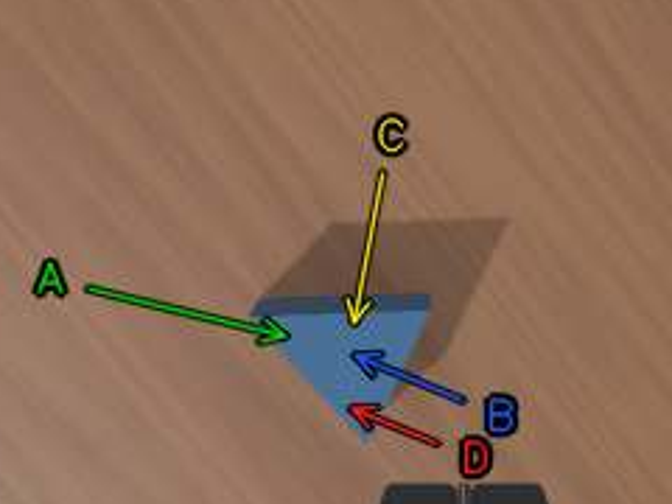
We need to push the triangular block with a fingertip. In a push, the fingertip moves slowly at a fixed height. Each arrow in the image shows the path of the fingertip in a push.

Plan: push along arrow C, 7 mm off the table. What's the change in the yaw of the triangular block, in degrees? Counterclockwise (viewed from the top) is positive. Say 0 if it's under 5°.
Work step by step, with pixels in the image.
The push goes from [382, 172] to [354, 322].
In the image, it goes mostly down.
The center of mass is at [351, 348].
The push's line passes through the center of mass.
Pushing down, through the center of mass, slides it with almost no turn.
Answer: 0
